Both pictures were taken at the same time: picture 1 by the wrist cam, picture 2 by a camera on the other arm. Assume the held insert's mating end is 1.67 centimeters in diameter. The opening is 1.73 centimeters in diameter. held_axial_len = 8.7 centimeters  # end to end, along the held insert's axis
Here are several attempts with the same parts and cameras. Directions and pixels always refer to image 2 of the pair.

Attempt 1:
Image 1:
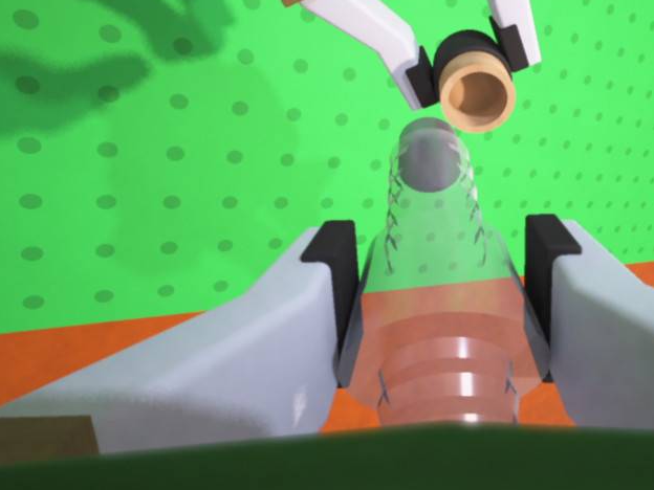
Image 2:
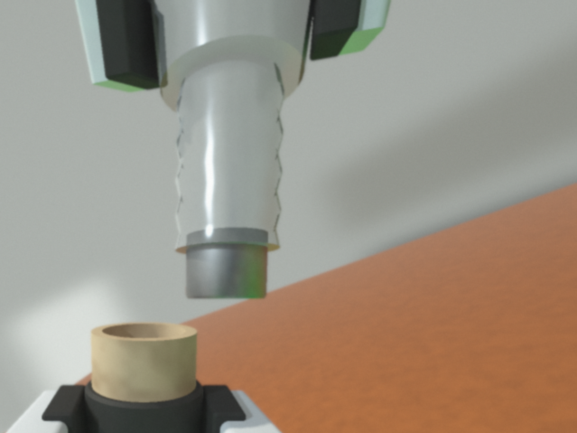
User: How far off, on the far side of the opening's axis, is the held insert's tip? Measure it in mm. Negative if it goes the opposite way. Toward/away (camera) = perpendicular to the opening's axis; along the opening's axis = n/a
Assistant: 5.2
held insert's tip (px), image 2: (225, 298)

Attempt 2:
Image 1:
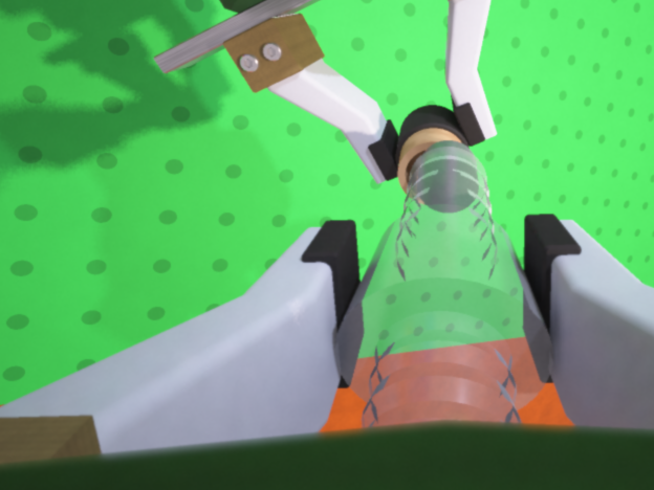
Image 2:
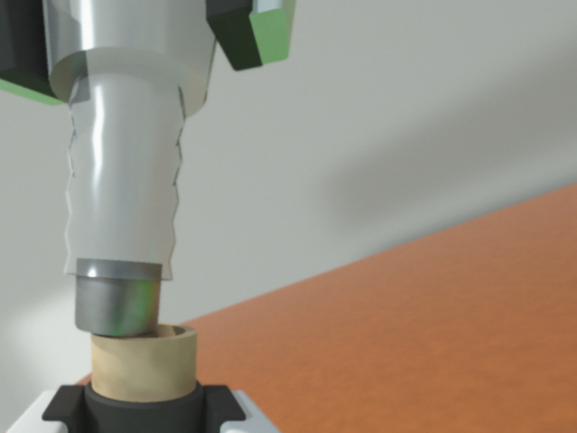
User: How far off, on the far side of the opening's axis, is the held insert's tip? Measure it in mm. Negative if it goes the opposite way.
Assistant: -1.5
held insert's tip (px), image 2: (116, 328)

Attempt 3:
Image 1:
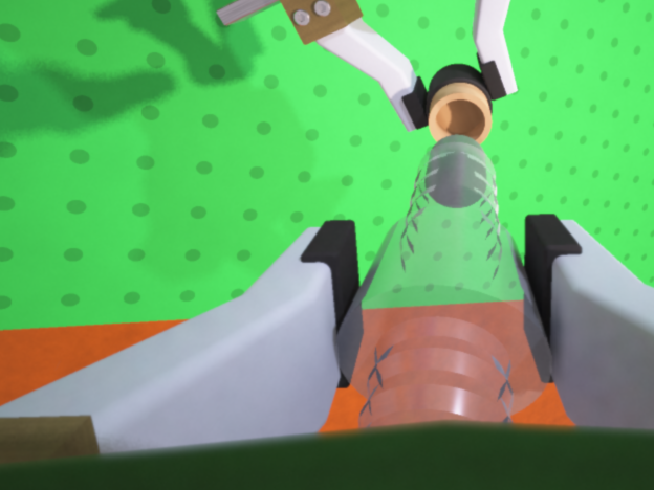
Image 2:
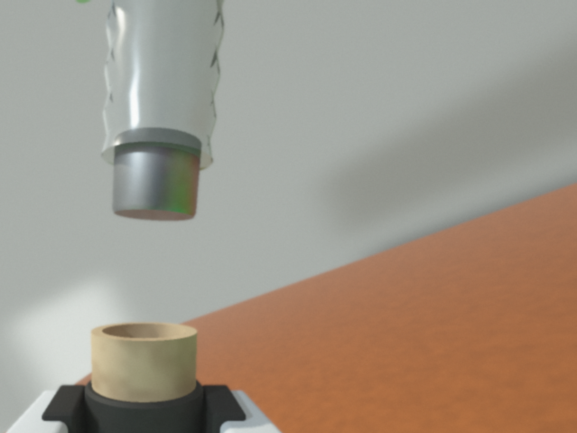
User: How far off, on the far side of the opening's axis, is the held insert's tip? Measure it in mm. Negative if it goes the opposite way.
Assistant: 0.9
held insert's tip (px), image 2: (153, 215)

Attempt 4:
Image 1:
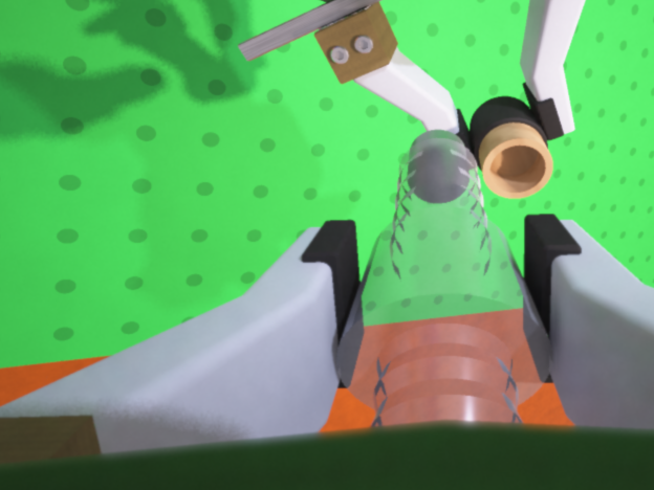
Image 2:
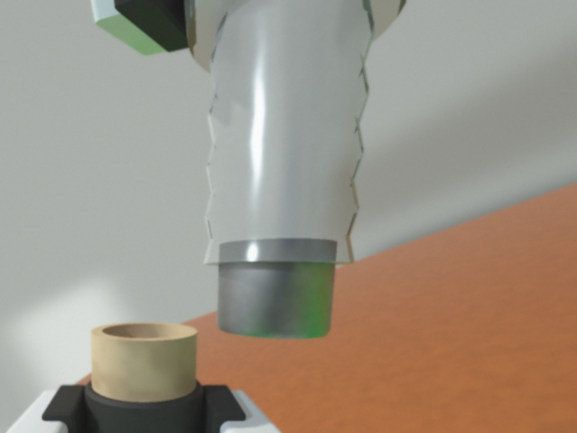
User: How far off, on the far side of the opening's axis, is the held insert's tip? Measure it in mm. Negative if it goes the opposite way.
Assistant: -13.4
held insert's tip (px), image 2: (270, 330)

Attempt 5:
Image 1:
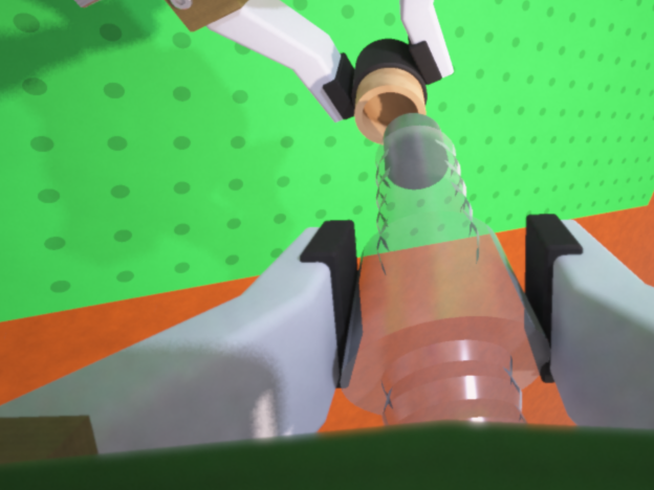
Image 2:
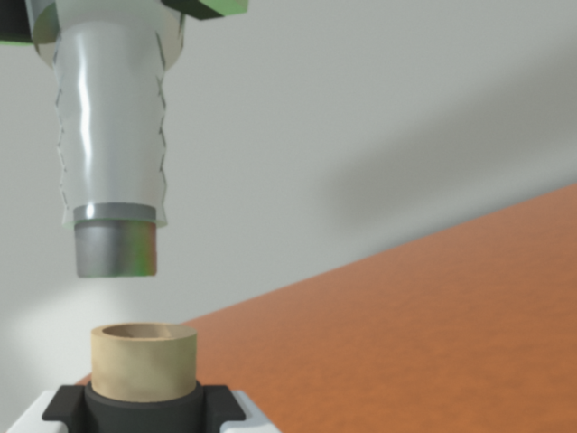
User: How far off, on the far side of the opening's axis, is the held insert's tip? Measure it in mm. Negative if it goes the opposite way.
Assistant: 2.6
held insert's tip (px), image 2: (117, 276)

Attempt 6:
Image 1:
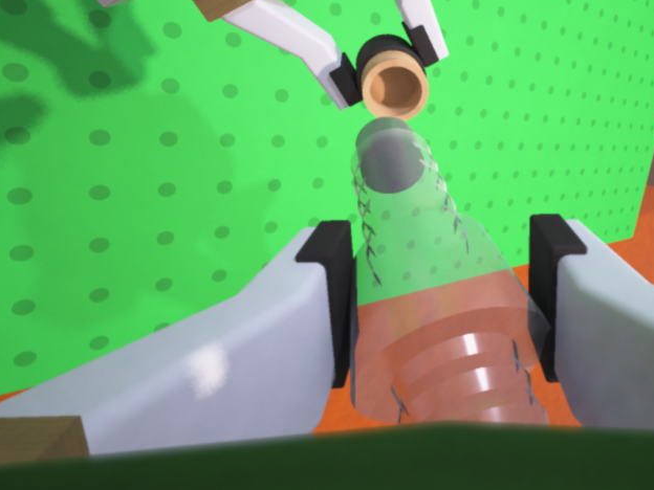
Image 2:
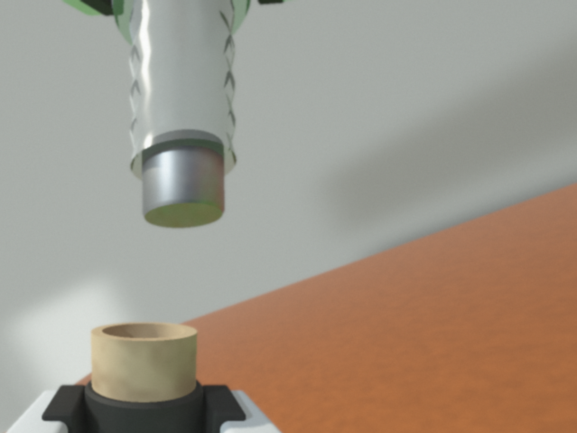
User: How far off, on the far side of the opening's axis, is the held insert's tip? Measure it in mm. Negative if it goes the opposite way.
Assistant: 3.3
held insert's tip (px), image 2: (183, 217)
